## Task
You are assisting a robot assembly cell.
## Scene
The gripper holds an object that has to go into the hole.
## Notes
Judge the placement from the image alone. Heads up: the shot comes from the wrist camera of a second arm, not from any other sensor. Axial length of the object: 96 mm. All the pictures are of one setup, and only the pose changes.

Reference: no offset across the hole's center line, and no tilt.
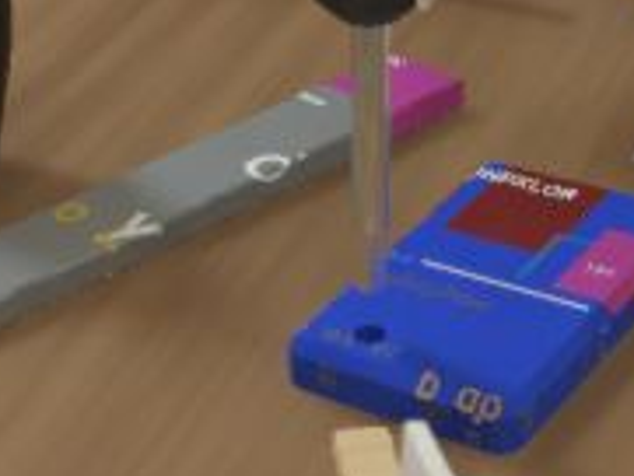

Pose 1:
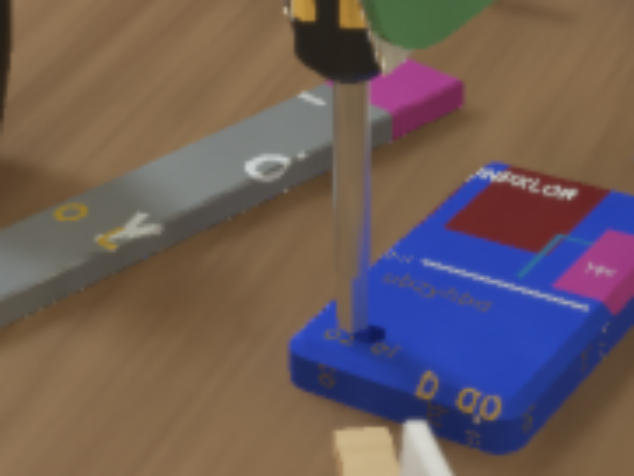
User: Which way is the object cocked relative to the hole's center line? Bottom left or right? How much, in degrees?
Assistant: right, 0.1 degrees
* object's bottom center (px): [352, 324]

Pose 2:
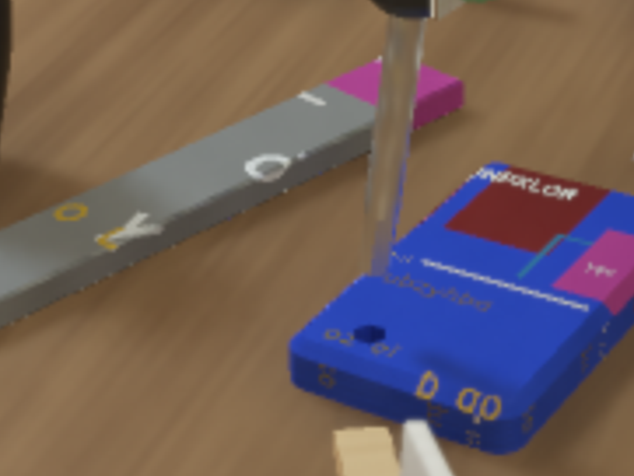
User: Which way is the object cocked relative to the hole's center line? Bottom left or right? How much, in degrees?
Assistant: left, 5.9 degrees
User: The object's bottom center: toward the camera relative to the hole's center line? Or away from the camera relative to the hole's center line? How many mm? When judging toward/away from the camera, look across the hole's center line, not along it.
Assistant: away, 1.0 mm
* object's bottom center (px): [373, 269]

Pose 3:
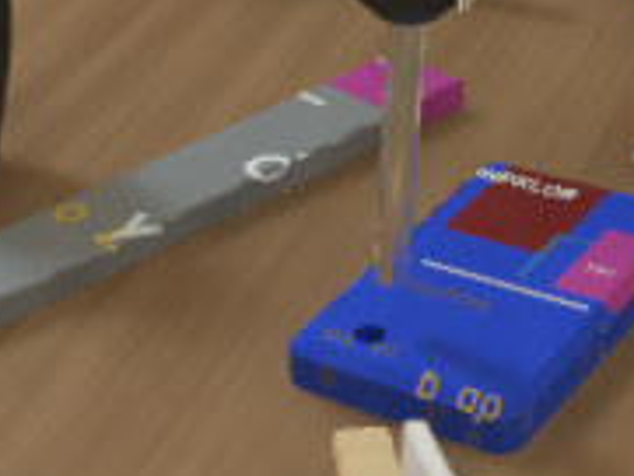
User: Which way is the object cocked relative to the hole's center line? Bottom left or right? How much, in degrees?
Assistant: left, 2.6 degrees
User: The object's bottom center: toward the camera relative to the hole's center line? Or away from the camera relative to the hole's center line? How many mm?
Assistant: away, 2.5 mm
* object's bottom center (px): [390, 280]

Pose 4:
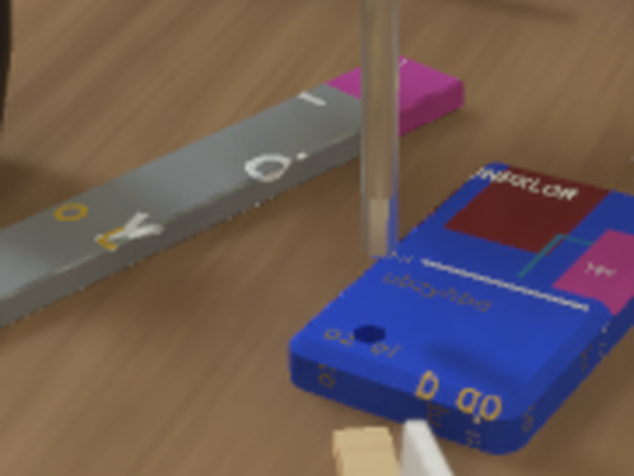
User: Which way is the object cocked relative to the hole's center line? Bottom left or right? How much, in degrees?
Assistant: 0.0 degrees
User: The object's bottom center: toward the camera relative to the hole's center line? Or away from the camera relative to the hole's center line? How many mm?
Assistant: away, 3.7 mm
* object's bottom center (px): [379, 251]

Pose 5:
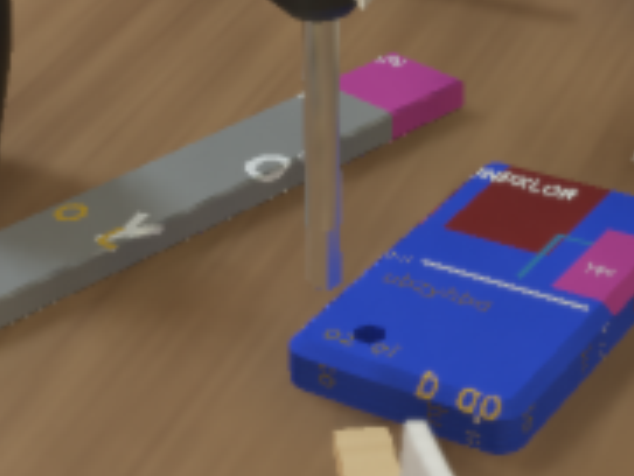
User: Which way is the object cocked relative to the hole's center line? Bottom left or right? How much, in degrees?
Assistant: 0.0 degrees
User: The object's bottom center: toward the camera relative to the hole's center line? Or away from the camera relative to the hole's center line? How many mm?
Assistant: toward, 2.2 mm
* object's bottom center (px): [323, 283]

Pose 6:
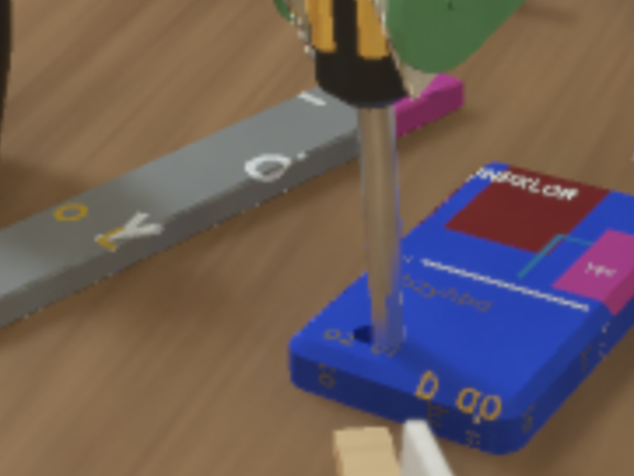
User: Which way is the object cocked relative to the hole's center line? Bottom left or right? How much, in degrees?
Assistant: right, 2.9 degrees
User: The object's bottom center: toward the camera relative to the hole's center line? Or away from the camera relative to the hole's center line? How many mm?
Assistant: toward, 1.8 mm
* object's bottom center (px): [388, 338]
